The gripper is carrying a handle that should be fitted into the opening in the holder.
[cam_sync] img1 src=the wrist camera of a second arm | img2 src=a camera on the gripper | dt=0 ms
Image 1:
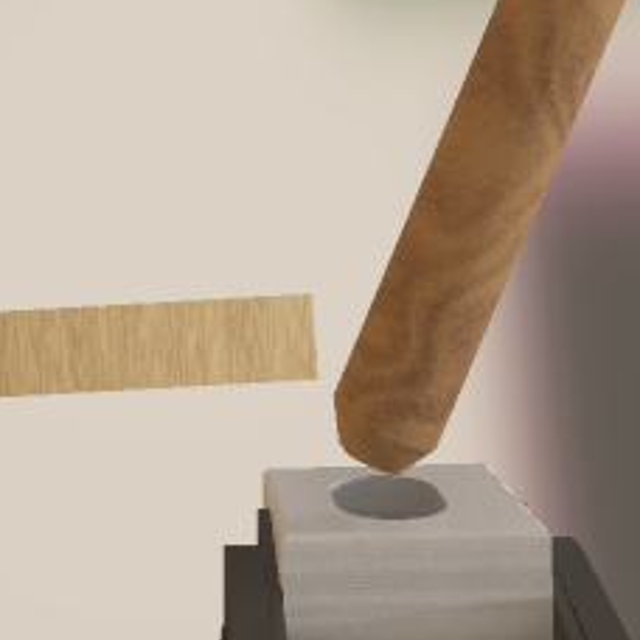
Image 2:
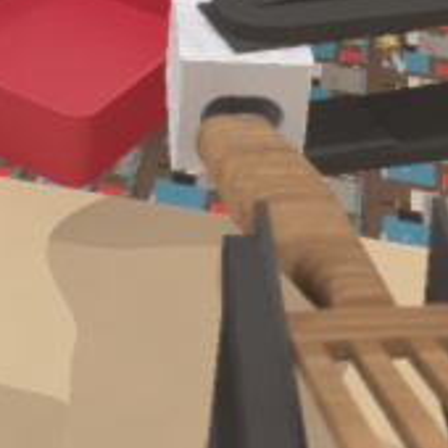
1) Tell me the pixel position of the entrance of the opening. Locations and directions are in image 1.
(386,496)
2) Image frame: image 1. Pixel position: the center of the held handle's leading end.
(368,457)
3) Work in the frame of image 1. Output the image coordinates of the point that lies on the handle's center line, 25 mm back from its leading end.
(461,236)
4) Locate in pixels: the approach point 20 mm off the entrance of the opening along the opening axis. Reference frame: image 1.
(383,303)
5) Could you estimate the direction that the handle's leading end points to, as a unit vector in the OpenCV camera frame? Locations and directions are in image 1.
[-0.37, 0.93, 0.07]
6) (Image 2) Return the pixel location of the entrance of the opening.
(242,121)
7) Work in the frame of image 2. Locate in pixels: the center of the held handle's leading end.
(232,138)
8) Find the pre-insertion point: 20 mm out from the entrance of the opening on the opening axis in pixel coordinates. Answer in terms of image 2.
(251,181)
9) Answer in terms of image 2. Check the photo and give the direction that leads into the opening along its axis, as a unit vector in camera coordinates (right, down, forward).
[-0.02, -0.37, 0.93]
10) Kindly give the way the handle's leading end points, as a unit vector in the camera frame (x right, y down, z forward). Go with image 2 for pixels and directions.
[-0.06, 0.03, 1.00]
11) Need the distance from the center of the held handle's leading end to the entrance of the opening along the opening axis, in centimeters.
0.36
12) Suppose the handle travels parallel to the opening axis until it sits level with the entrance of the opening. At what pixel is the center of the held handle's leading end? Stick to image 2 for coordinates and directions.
(231,127)
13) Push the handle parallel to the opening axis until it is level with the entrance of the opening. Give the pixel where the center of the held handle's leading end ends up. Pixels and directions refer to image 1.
(369,491)
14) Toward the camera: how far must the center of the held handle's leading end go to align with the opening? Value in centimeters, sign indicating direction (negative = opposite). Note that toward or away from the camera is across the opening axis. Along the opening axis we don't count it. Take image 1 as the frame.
0.17
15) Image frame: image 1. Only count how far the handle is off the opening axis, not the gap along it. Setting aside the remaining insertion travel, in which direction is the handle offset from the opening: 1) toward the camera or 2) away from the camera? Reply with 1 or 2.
2
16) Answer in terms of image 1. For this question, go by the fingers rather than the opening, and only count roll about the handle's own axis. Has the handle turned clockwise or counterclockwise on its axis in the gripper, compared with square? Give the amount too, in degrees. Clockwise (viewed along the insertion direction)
1 degree counterclockwise
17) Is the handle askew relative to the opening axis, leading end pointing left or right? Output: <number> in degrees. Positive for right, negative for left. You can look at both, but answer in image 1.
-23
